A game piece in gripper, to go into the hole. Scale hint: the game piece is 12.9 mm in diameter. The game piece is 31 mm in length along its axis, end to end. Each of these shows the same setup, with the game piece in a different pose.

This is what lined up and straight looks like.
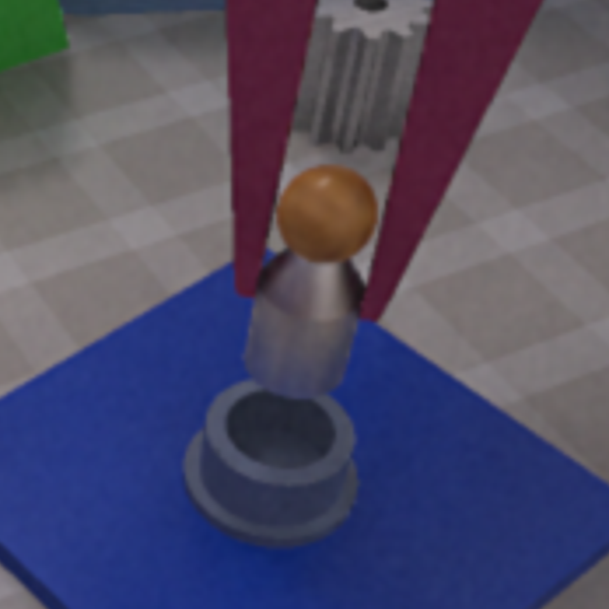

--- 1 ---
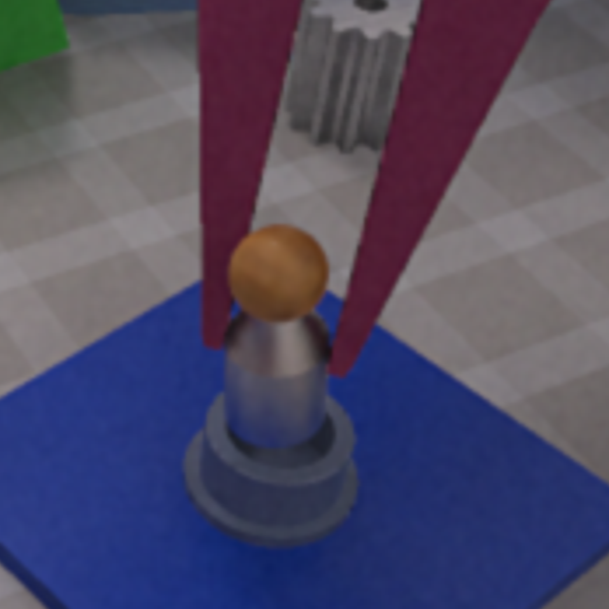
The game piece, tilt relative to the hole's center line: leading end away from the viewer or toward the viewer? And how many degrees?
4° away
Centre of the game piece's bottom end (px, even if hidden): (274, 412)

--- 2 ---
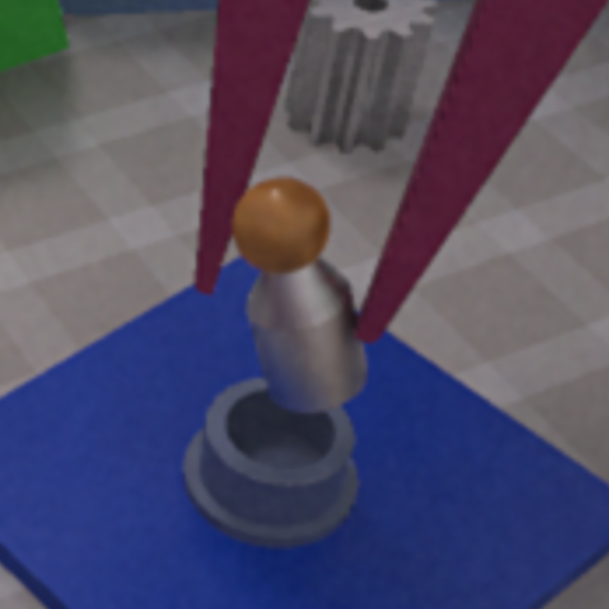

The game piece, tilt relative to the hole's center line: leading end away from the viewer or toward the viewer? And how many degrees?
1° toward
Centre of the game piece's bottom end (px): (317, 381)
